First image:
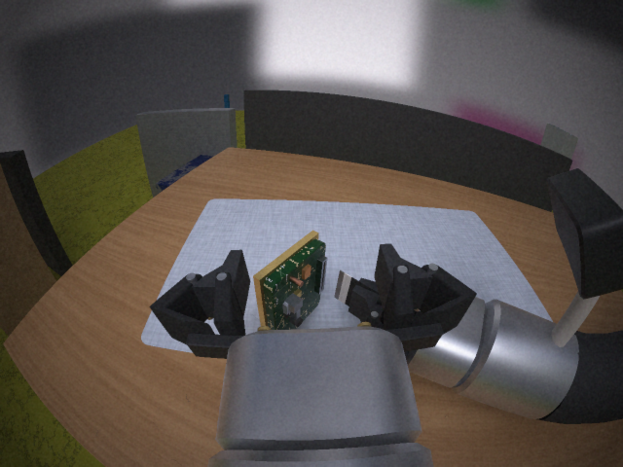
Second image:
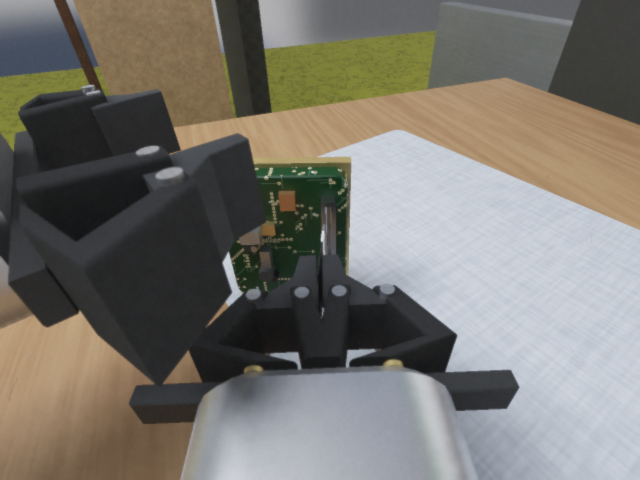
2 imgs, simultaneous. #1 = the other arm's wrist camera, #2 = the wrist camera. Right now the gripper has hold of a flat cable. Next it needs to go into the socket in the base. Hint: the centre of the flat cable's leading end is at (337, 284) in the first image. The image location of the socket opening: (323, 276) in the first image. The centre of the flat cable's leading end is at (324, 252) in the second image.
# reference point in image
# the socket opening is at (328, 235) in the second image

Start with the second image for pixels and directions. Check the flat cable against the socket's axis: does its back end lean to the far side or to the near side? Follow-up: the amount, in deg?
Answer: far side, 2°
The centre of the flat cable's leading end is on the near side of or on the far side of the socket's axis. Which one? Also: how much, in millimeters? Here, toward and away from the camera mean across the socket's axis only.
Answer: near side, 1.7 mm
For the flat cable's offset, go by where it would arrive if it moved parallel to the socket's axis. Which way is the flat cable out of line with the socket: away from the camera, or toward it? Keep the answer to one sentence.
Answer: It is out of line toward the camera.
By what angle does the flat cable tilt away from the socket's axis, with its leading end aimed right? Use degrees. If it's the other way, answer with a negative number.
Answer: 3
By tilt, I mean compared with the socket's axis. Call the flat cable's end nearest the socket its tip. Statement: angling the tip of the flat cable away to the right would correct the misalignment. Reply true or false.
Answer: false
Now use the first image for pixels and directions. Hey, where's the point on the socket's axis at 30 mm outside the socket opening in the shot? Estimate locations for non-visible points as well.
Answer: (357, 295)
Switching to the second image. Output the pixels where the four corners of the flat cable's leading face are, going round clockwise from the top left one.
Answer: (323, 225), (325, 225), (326, 275), (324, 275)
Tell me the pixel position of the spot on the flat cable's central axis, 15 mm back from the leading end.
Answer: (321, 278)
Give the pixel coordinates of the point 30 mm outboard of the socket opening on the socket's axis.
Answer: (328, 284)
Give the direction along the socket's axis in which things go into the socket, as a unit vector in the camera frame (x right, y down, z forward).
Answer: [0.03, -0.64, 0.77]
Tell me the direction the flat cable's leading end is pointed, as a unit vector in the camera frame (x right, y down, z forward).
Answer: [0.09, -0.66, 0.75]
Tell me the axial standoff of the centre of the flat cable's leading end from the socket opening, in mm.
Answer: 13.1 mm
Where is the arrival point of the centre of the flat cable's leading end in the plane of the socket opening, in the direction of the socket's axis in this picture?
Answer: (325, 232)
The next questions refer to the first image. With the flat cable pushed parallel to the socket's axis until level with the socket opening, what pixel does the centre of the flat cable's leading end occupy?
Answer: (322, 276)
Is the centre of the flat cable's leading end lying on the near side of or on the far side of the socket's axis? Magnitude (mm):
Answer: near side, 2.3 mm
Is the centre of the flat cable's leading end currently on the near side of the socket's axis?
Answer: yes
